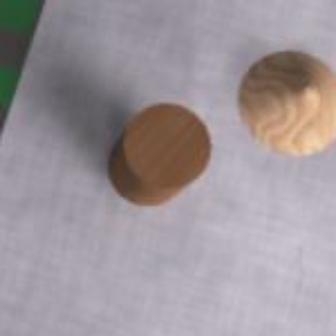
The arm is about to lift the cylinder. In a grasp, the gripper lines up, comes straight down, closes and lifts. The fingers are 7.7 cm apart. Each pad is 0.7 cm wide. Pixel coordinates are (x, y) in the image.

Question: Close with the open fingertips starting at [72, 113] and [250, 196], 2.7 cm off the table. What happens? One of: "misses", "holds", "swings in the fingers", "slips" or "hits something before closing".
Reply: holds
